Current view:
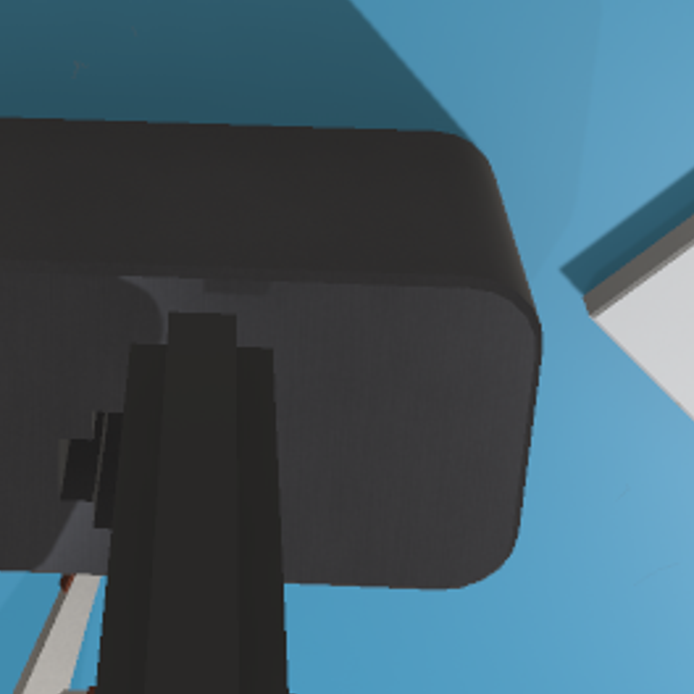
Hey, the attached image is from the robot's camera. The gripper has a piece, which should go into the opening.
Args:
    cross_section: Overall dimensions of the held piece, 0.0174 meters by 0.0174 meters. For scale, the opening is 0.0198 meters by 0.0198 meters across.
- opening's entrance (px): (130, 472)
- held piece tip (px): (200, 370)
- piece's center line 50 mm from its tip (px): (192, 652)
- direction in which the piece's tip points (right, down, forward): [0.04, -0.42, 0.91]
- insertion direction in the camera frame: [0.05, -0.42, 0.90]
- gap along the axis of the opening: 15.4 mm
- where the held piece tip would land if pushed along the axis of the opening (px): (203, 307)
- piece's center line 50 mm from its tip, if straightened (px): (187, 652)
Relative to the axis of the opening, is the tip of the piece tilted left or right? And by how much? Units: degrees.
left, 1°
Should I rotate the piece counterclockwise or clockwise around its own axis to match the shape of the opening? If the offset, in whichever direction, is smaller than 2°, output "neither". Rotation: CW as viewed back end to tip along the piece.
neither
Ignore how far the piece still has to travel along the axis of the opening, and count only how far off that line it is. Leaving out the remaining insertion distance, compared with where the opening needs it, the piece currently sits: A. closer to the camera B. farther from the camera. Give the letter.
A
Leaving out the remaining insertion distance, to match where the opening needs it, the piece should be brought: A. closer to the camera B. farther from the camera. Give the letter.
B
